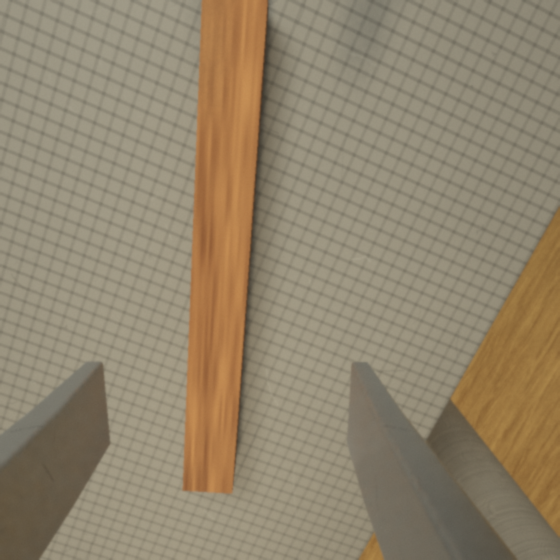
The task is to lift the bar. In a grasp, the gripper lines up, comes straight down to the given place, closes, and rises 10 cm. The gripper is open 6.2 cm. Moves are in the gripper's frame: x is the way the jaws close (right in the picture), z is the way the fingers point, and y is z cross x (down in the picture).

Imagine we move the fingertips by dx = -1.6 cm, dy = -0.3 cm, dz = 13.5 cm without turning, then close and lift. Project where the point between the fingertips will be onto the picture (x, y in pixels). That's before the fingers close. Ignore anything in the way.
(221, 272)

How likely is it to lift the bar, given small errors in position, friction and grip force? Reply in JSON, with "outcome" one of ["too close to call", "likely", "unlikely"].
{"outcome": "likely"}

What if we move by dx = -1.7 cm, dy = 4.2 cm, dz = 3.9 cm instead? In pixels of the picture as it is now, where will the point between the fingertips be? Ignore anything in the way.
(193, 452)

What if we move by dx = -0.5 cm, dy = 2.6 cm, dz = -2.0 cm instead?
(201, 555)

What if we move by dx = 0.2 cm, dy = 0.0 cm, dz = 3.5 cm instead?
(243, 350)

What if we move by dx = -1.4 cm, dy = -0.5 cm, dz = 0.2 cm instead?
(175, 383)

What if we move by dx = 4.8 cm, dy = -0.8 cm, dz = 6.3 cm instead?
(365, 301)

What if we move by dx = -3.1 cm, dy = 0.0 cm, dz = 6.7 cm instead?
(167, 318)

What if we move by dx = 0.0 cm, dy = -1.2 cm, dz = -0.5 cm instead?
(226, 369)
